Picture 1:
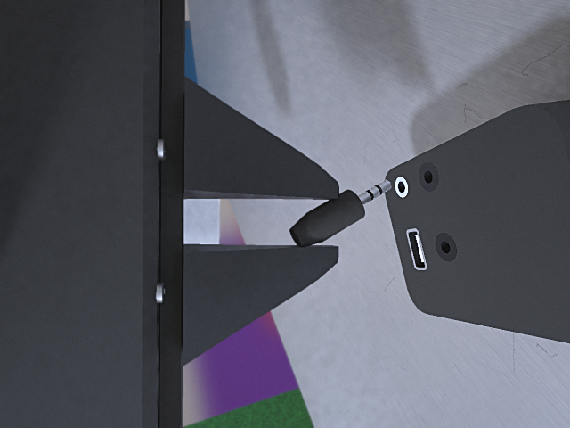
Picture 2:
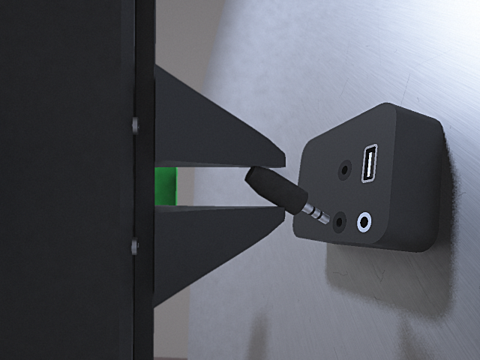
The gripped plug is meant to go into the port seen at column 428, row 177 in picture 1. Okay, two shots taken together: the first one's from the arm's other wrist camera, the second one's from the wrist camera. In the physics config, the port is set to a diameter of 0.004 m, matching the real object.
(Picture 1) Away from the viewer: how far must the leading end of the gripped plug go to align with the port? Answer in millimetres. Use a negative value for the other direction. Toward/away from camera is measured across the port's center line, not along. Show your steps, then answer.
Picture 1: tip at (388, 183), port at (428, 177)
Picture 2: tip at (327, 220), port at (339, 222)
Let g be the gap along the axis, d the offset away from picture 1's camera, and s the offset downward in picture 1
s ≈ -0.2 mm
In picture 1 it looks 12.1 mm out along the axis: 0.79 g + 0.62 d = 12.1
In picture 2 it looks 4.2 mm out along the axis: 0.82 g - 0.57 d = 4.2
Solving: g = 9.9 mm, d = 6.9 mm
Answer: -6.9

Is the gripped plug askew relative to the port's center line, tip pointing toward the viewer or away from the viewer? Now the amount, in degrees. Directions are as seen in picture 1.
0 degrees

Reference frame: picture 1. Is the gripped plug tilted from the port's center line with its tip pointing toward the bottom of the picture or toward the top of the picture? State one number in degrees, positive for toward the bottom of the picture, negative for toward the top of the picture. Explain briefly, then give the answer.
Tip at (388, 183)
30 mm back along its center line: (312, 228)
If it were straight, that would be at (303, 199)
The difference has a component of 30.1 px toward the bottom of the picture
At about 3.29 px/mm, that's 30.1 / 3.29 = 9.1 mm
Its rear end leans asin(9.1 / 30) = 18° that way, so its tip points toward the top of the picture
Answer: -18
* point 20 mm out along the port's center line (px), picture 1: (372, 187)
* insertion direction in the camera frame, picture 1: [0.94, -0.19, 0.27]
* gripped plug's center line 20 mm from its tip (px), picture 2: (286, 195)
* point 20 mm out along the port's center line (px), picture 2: (296, 213)
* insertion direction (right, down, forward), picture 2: [0.94, 0.20, 0.28]
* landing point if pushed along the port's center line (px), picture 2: (349, 224)
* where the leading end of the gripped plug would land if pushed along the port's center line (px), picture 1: (414, 179)

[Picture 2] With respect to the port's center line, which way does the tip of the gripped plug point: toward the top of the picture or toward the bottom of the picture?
down

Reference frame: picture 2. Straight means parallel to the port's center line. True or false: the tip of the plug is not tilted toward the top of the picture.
True
